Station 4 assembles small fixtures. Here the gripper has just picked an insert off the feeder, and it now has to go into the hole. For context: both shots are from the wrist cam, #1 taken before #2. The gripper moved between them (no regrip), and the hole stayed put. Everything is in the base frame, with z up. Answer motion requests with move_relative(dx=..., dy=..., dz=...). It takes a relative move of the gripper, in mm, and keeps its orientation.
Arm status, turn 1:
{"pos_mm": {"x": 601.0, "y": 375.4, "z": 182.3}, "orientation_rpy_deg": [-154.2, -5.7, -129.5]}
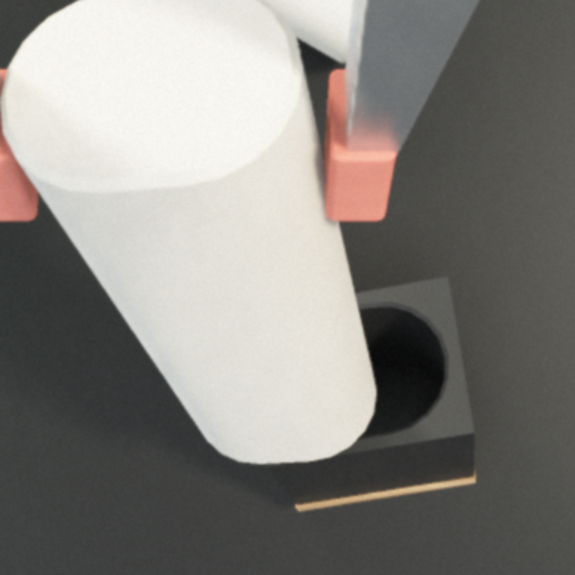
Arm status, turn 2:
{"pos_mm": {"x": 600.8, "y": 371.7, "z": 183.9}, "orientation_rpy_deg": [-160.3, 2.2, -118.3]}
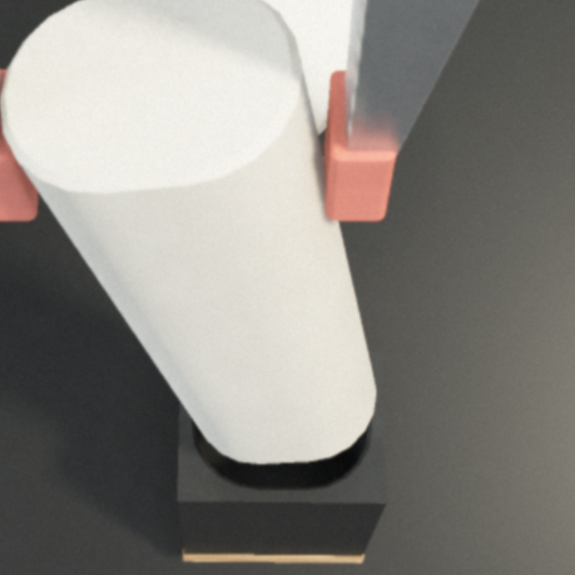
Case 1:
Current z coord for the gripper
183.9 mm

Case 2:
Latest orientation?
[-160.3, 2.2, -118.3]

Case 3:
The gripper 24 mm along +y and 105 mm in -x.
move_relative(dx=-105.0, dy=24.0, dz=0.0)
